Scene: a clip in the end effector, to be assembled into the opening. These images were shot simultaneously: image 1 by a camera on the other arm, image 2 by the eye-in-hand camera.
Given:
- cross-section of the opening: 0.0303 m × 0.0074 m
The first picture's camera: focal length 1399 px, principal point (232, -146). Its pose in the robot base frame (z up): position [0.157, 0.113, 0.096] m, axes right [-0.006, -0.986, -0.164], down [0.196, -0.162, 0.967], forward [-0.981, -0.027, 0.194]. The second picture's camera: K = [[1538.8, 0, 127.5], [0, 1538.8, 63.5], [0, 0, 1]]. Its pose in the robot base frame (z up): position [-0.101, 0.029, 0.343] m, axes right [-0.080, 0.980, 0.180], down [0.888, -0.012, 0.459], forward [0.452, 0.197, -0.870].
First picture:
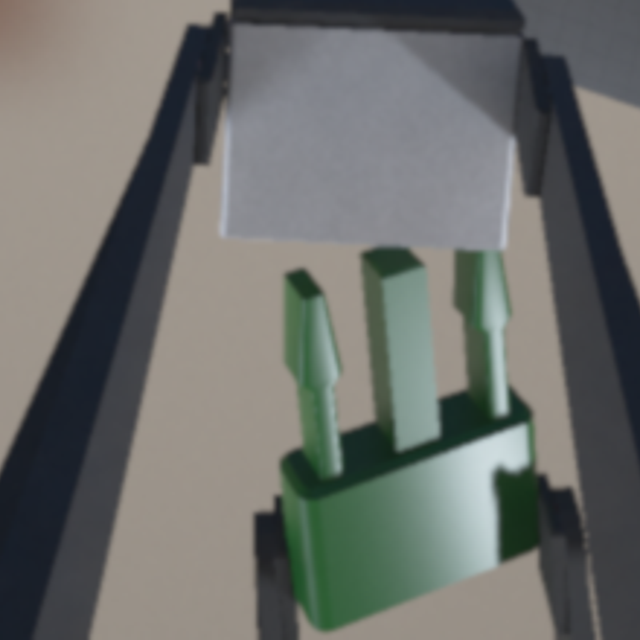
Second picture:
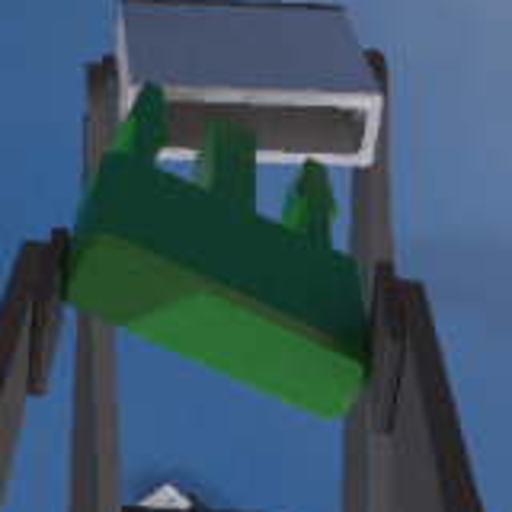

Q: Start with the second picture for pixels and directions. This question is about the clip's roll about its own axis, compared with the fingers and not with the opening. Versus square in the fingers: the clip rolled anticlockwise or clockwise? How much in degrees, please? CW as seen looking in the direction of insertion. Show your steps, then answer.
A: Across its tip, its midline runs from (134, 101) to (315, 185)
Square in the fingers, that would run from (125, 133) to (326, 153)
So it's rolled about 21° clockwise
Answer: 21 degrees clockwise
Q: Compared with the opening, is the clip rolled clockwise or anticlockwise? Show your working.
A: Across its tip, its midline runs from (134, 101) to (315, 185)
Matched to the opening, that would run from (125, 133) to (326, 153)
So it's rolled about 21° clockwise
Answer: Clockwise
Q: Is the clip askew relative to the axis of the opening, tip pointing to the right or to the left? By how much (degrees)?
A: 6 degrees right
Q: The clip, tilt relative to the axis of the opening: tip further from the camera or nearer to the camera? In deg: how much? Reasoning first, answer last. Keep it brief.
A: If it were straight, the clip would be seen about 31° from end-on
It's seen about 24° from end-on
Its rear end leans 31 - 24 = 7° nearer to the camera, so its tip points further from the camera
Answer: 7 degrees further
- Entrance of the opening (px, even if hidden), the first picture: (359, 224)
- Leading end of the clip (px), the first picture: (392, 256)
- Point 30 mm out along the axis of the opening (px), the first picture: (345, 445)
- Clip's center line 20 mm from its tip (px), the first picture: (403, 393)
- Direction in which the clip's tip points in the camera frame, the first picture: [-0.11, -0.95, -0.29]
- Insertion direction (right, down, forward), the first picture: [0.04, -0.98, -0.20]
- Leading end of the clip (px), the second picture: (225, 143)
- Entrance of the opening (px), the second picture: (253, 127)
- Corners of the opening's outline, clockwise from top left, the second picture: (143, 99), (368, 107), (361, 155), (139, 147)
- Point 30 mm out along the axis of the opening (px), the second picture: (287, 254)
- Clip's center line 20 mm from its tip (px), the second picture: (221, 211)
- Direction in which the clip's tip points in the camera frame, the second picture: [0.08, -0.36, 0.93]
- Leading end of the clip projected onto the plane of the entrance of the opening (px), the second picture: (222, 129)
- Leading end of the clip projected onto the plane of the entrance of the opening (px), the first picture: (394, 228)
